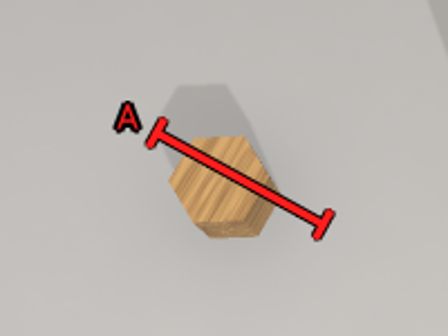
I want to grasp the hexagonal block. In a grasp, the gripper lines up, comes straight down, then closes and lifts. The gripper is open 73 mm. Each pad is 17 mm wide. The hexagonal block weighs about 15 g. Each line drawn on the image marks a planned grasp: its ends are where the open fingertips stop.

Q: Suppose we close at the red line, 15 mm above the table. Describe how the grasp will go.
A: It's held firmly, and lifts cleanly.
